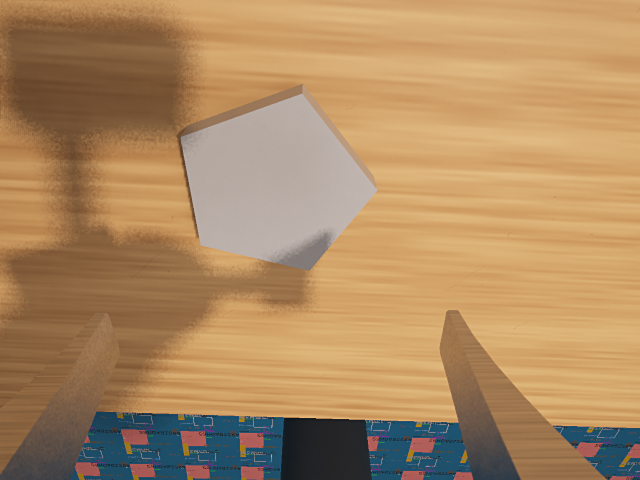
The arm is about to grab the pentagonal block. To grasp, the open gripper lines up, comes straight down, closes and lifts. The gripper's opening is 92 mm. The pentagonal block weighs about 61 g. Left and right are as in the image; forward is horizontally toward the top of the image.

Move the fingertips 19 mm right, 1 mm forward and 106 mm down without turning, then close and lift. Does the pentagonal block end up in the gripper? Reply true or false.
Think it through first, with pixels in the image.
Open fingertips: (234, 168) and (431, 167)
Their height above the table: -6 mm
Way in: a finger hits the pentagonal block at (226, 173).
Answer: false
